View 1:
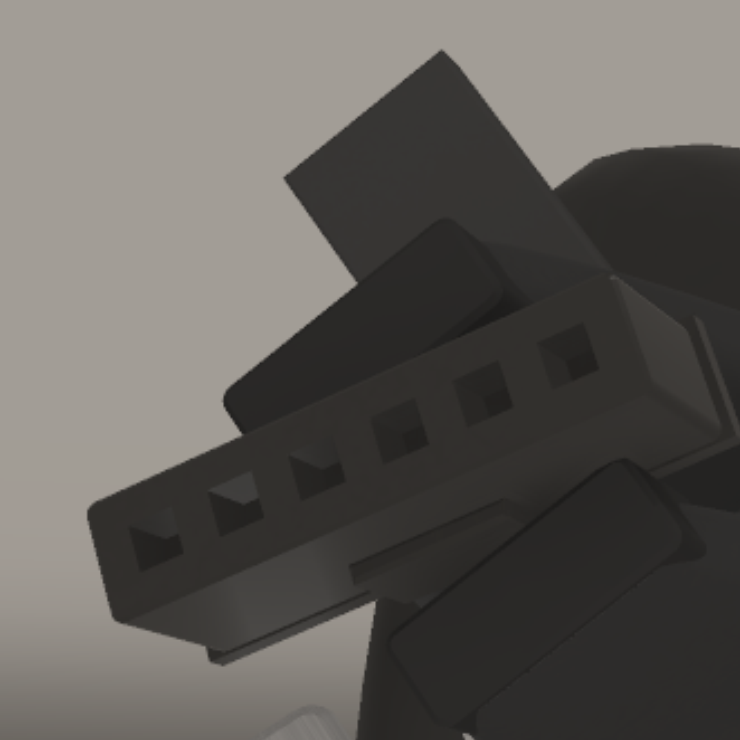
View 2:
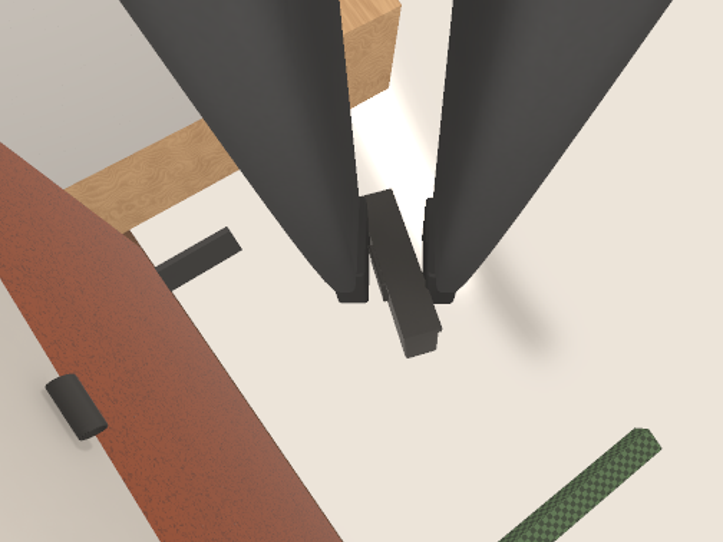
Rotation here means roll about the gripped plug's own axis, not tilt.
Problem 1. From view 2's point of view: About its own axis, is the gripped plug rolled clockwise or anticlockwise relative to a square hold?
Anticlockwise

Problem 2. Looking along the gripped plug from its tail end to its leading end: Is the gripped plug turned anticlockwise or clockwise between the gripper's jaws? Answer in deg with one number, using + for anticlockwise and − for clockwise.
16

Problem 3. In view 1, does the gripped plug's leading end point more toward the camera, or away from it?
Toward

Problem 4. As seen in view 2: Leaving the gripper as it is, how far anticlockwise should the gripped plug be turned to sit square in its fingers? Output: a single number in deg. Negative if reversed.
-16

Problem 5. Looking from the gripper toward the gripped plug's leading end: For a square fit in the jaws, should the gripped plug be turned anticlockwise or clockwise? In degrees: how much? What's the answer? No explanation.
Clockwise, 16°
